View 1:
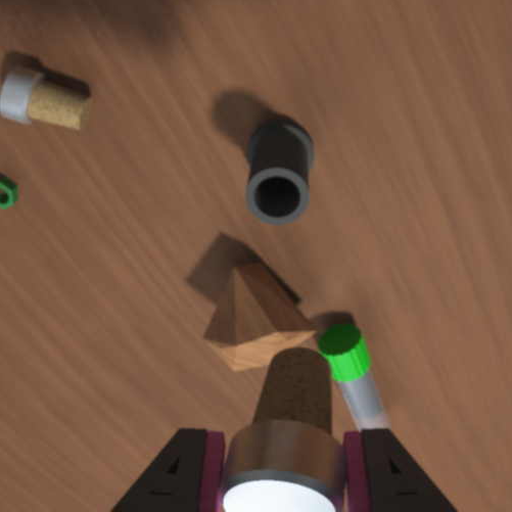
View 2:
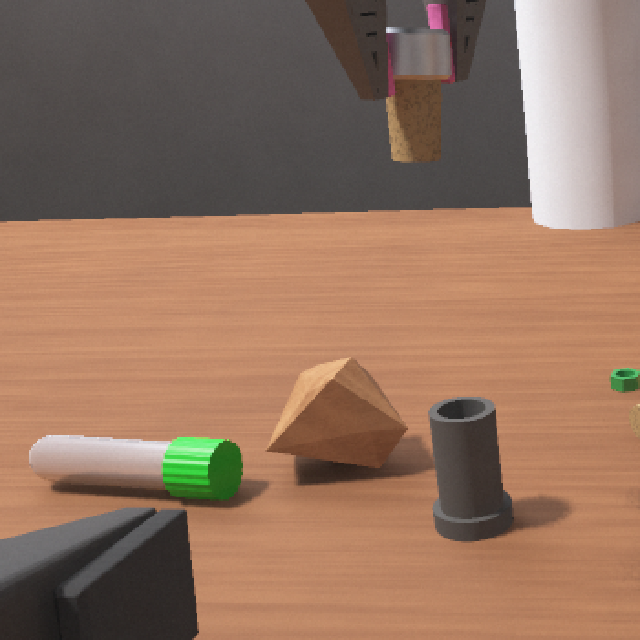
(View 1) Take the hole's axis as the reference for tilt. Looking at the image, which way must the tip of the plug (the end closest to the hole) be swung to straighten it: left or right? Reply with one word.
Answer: left

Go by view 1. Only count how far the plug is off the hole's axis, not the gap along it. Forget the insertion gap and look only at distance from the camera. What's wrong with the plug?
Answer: Too close to the camera.

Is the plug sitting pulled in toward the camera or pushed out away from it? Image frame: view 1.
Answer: Pulled in toward the camera, 0.7 mm.

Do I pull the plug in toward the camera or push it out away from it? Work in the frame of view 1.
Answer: Push it out away from the camera, 0.7 mm.

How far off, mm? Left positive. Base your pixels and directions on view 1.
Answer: -6.0 mm

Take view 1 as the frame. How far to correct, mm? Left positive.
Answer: 6.0 mm

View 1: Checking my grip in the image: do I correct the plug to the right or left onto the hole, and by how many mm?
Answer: Left, 6.0 mm
